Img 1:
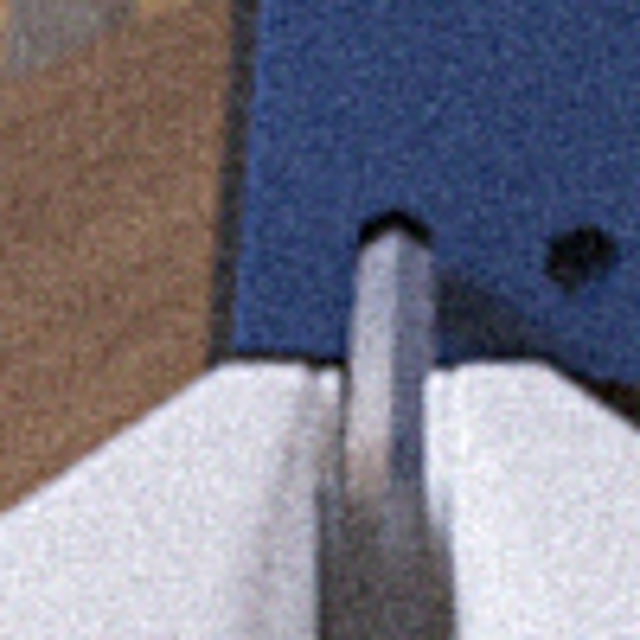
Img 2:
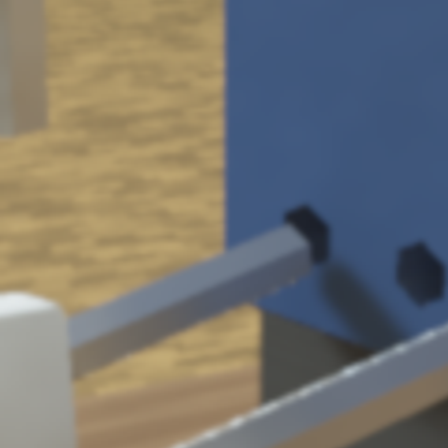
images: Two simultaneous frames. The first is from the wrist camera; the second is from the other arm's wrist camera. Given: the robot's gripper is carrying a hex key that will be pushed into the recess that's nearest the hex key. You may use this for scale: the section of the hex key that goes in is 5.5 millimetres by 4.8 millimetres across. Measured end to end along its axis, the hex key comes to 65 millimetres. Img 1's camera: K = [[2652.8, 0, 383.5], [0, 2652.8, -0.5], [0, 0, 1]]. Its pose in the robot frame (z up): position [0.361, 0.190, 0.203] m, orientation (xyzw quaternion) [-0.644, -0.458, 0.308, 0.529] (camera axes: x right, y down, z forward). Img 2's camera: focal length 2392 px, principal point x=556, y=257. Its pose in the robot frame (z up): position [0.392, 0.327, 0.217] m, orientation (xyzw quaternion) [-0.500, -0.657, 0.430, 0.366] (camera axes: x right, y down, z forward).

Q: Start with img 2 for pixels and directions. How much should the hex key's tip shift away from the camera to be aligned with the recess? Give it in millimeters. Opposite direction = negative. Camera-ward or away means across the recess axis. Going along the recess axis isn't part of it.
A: -0.4
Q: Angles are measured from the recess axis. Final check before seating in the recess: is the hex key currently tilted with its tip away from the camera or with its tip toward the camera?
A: It is tilted with its tip 2° toward the camera.
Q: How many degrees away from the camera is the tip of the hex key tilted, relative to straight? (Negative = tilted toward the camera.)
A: -2°
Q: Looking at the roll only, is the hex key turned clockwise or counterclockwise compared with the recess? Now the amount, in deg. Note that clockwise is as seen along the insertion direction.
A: Counterclockwise, 5 degrees
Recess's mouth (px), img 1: x=395, y=246
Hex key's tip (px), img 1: x=396, y=269
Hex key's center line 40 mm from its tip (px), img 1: x=384, y=560
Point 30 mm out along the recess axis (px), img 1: x=395, y=422
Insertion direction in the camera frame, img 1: [0.00, -0.25, 0.97]
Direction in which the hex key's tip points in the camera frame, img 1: [0.02, -0.30, 0.95]
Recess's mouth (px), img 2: x=306, y=236
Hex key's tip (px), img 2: x=293, y=252
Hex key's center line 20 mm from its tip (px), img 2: x=124, y=327
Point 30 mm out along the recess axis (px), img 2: x=48, y=333
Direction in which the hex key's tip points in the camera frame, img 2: [0.61, -0.30, 0.73]
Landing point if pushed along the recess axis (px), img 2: x=308, y=247
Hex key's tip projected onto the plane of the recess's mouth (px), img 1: x=396, y=259
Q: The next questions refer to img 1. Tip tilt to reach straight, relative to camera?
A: 3° away from the camera.
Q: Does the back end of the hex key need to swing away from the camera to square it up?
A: No
